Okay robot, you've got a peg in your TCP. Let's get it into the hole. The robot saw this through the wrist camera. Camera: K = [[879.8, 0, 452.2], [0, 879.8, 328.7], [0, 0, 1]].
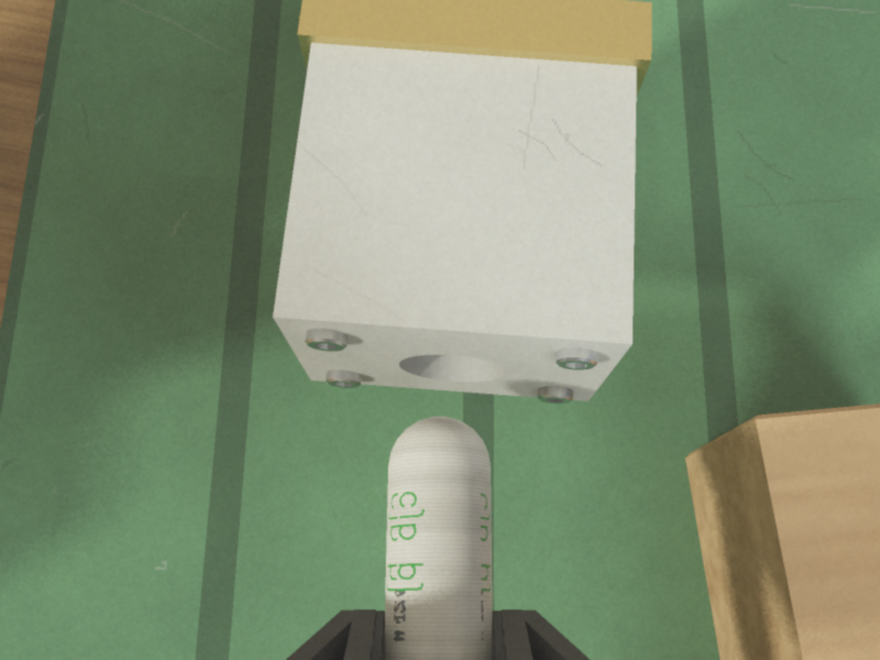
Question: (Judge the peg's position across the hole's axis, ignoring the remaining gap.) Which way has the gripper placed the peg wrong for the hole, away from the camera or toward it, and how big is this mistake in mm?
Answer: Toward the camera, 3.7 mm.

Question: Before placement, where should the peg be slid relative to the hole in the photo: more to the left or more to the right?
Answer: It should be slid more to the right.

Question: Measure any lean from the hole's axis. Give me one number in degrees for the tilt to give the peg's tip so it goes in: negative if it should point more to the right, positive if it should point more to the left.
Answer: -4°

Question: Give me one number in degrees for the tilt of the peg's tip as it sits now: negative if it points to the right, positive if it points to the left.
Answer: +4°
